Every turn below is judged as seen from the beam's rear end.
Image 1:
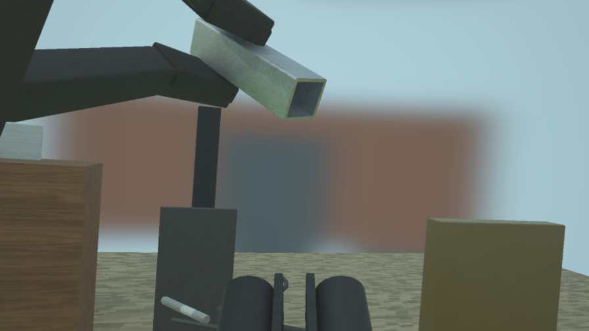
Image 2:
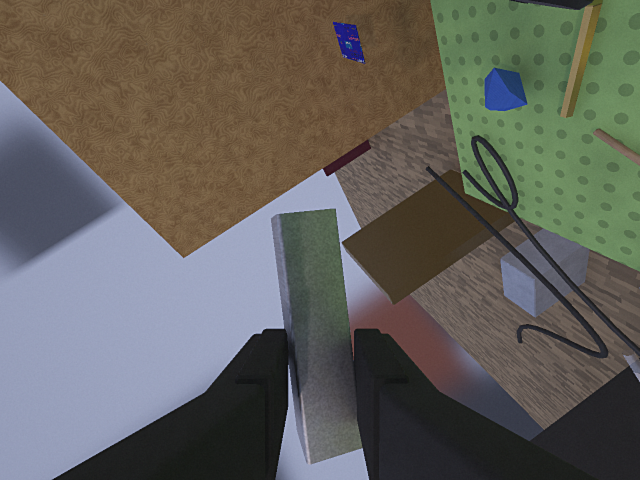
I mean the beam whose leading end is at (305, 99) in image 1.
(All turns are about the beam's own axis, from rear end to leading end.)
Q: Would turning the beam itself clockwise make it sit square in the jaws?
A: No
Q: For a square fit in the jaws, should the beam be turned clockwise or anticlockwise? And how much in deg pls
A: Anticlockwise, 14 degrees
